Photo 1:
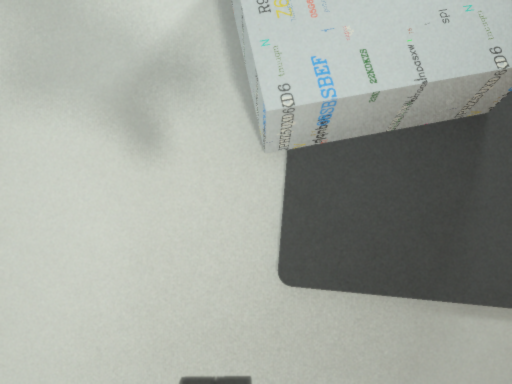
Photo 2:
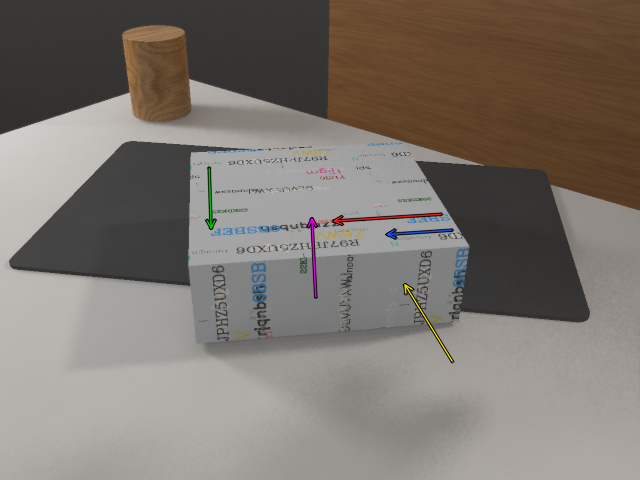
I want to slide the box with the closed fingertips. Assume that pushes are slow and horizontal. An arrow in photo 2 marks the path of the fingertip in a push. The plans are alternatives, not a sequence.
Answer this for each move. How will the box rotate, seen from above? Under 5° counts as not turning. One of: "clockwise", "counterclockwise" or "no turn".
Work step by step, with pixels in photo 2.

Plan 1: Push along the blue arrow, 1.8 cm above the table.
Center of mass: (313, 229)
Path: (452, 230) to (387, 234)
The line of the push goes through the center of mass.
That leaves almost no lever to turn it.
Answer: no turn

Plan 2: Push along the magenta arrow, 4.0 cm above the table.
Center of mass: (313, 229)
Path: (315, 297) to (311, 218)
Looking along the push, its line passes 0.1 cm left of the center of mass.
That leaves almost no lever to turn it.
Answer: no turn
